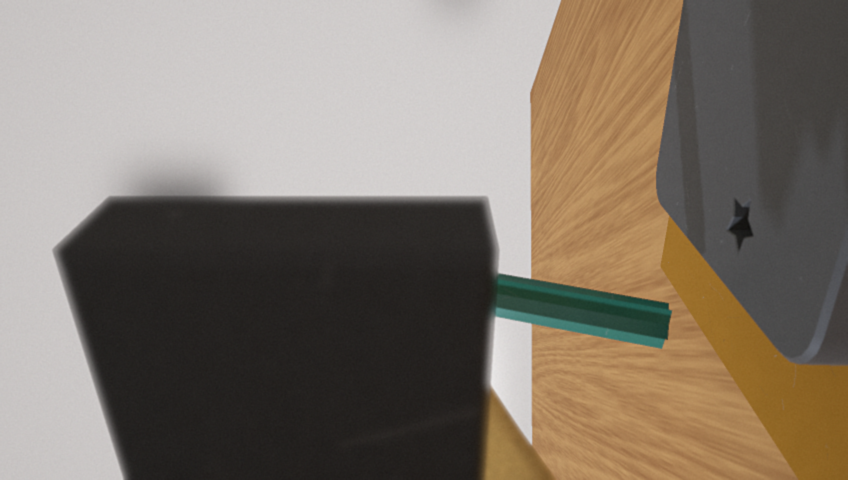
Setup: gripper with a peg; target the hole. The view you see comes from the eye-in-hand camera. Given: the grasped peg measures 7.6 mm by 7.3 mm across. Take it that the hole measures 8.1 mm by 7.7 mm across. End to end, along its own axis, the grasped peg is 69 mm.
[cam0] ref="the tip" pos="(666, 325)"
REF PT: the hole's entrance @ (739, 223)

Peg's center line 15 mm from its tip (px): (573, 308)
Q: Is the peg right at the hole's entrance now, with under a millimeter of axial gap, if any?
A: No
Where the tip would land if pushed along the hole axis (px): (701, 326)
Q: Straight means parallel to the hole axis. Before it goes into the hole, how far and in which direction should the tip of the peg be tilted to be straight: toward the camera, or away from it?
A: 11° away from the camera
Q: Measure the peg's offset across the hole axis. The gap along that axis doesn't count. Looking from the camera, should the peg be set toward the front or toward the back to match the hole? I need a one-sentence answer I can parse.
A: It should be set toward the front.
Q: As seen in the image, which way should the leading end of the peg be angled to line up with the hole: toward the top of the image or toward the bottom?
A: top
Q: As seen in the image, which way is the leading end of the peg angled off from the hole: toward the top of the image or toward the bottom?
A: bottom
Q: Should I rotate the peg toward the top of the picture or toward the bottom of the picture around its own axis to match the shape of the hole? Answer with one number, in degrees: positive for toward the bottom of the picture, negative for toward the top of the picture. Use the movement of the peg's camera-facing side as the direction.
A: -3
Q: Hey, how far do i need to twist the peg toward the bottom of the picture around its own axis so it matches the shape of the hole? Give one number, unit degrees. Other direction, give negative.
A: -3
